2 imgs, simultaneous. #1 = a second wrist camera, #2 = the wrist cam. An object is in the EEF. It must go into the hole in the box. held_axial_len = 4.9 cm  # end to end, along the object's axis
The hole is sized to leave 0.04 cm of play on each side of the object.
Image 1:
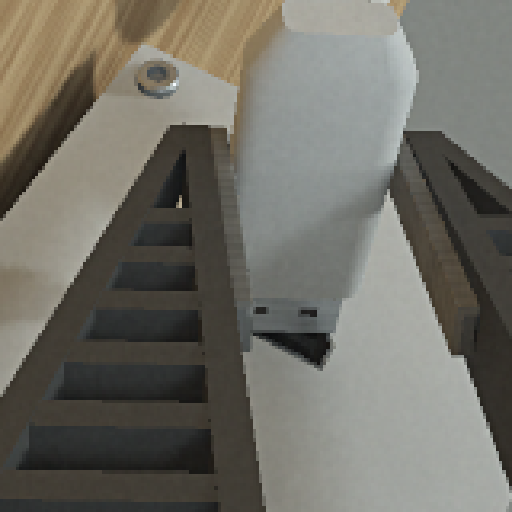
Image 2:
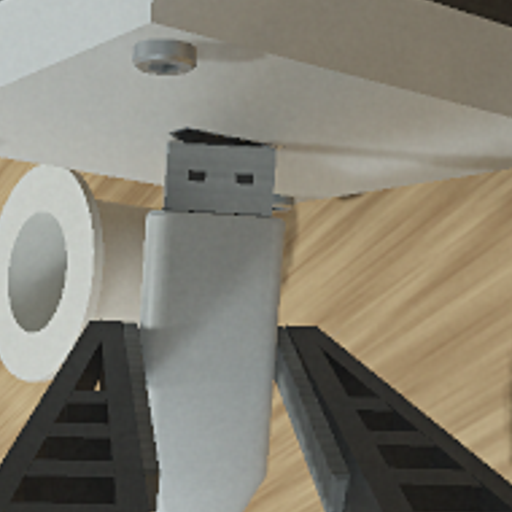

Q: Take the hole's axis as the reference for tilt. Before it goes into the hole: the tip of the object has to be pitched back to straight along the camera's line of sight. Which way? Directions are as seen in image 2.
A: Away from the lens

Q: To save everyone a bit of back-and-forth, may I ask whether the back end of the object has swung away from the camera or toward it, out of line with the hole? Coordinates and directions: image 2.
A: Away
